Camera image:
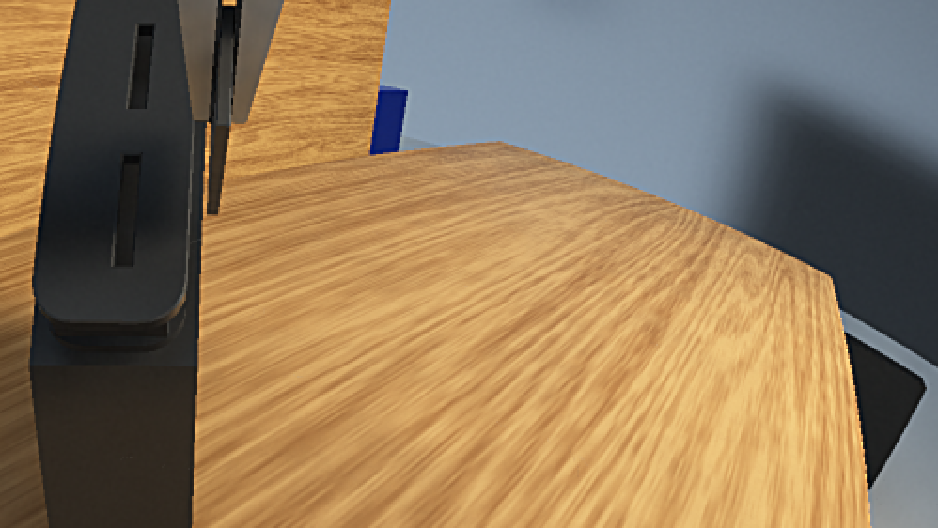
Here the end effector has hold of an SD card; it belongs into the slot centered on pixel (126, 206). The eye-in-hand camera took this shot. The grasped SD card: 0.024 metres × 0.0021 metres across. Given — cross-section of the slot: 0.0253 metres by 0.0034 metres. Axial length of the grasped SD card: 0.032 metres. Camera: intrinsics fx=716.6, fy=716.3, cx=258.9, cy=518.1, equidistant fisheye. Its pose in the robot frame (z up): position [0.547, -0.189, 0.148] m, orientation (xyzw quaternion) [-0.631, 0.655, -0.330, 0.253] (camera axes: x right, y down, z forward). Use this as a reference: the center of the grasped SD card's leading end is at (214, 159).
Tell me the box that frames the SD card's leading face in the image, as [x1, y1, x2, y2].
[206, 108, 222, 215]

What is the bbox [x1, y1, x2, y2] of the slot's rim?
[113, 153, 140, 265]

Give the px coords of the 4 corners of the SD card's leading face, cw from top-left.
(211, 108), (222, 108), (218, 215), (206, 215)

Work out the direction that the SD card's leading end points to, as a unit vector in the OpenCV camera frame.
[-0.11, 0.01, 0.99]

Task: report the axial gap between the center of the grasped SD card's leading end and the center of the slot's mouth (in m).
0.0056

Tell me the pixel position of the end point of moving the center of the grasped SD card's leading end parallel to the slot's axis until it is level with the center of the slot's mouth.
(212, 175)

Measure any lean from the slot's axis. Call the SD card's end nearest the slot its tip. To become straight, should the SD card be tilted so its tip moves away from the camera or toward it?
It should be tilted so its tip moves toward the camera.

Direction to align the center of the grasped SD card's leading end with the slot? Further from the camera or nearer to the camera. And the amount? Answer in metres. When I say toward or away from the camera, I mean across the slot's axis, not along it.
0.0071 m nearer

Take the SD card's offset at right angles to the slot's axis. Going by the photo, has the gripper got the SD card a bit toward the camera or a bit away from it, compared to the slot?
A bit away from the camera, 7.1 mm.

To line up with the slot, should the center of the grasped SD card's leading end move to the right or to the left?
left

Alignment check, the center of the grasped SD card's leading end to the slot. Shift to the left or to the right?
left

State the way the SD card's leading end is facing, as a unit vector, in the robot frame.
[0.75, 0.00, -0.67]

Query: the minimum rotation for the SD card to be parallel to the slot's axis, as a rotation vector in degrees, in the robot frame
[0, 5, 0]

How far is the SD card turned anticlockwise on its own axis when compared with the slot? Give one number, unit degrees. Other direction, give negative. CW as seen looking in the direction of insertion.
0.0

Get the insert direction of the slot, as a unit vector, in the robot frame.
[0.69, 0.00, -0.73]
